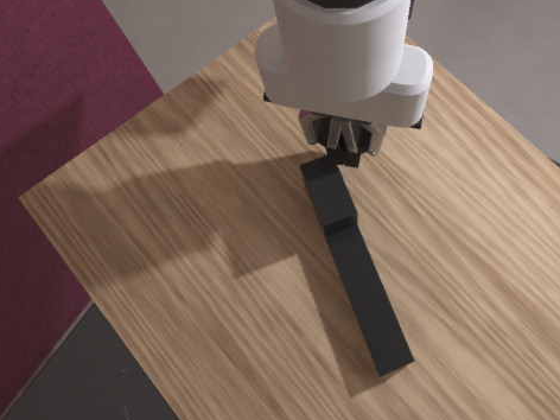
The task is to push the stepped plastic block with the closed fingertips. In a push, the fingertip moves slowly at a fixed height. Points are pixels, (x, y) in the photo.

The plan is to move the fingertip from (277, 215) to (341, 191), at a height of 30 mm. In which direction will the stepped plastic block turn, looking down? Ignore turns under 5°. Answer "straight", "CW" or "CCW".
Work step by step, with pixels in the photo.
In the photo, it goes mostly right.
The center of mass is at (345, 240). Projected to the push's height, it's at (345, 235).
The push's line passes above the center of mass.
Pushing right, above the center of mass, turns it clockwise.
Answer: CW
